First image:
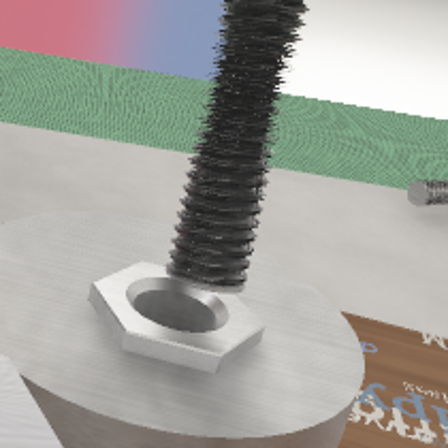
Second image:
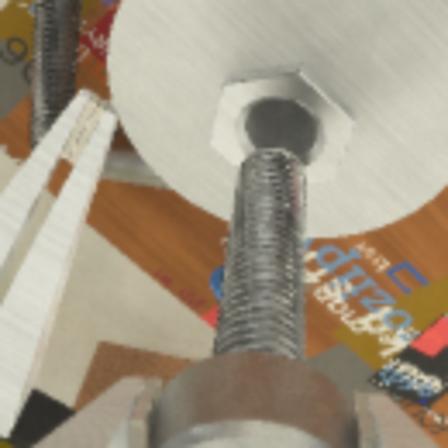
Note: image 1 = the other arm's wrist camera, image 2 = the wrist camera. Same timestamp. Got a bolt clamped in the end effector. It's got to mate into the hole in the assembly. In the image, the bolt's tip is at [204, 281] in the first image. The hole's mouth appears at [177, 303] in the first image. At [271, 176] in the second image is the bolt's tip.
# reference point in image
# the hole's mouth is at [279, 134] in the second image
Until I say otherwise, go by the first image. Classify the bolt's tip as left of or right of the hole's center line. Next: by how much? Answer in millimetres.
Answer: right, 4.0 mm

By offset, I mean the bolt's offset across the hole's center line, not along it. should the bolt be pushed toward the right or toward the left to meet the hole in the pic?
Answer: toward the left

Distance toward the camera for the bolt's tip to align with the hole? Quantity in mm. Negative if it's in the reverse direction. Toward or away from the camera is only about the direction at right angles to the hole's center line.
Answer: -4.0

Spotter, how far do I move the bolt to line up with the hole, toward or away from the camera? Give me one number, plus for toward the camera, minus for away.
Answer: -4.0 mm

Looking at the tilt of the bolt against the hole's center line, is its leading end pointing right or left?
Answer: right

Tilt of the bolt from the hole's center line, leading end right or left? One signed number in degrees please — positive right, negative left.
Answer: +2

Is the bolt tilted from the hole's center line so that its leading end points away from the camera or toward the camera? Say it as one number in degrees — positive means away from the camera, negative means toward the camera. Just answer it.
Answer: -13

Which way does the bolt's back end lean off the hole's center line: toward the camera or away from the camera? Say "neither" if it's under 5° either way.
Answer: away
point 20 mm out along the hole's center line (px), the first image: [199, 215]
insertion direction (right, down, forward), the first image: [-0.14, 0.91, 0.39]
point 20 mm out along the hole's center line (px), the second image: [263, 189]
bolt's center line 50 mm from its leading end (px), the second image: [261, 309]
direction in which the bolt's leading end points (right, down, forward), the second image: [0.00, -0.51, 0.86]
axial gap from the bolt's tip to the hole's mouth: 8.5 mm
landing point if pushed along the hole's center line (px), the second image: [278, 153]
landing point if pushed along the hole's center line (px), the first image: [194, 317]
